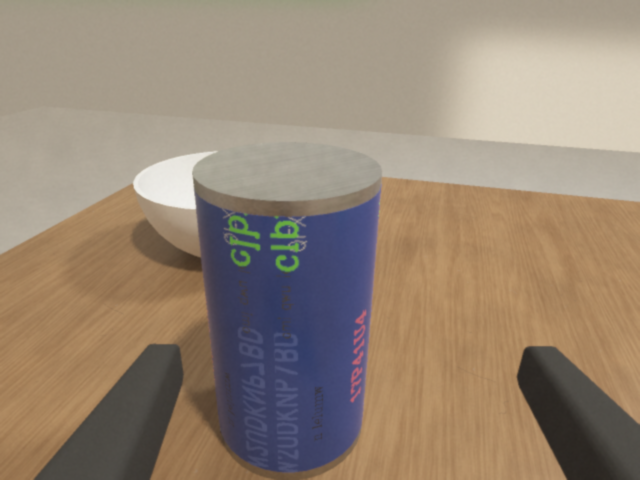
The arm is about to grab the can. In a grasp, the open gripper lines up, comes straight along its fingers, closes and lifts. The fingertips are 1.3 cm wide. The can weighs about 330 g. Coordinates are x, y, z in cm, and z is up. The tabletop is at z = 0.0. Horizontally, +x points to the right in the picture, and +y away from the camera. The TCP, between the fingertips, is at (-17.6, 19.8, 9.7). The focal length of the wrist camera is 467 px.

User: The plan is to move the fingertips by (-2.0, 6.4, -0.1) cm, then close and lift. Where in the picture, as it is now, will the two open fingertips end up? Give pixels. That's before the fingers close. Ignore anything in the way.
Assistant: (173, 241) and (398, 243)

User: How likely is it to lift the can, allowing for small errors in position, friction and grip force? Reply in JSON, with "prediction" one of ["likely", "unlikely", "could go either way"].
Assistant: {"prediction": "likely"}

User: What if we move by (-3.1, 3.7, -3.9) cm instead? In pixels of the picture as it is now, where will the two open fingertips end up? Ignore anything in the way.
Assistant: (134, 376) and (368, 377)

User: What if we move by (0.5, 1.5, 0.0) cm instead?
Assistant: (216, 322) and (517, 324)

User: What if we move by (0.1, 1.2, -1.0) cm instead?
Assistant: (203, 360) and (500, 362)

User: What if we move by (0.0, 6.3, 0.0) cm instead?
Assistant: (228, 242) and (453, 244)
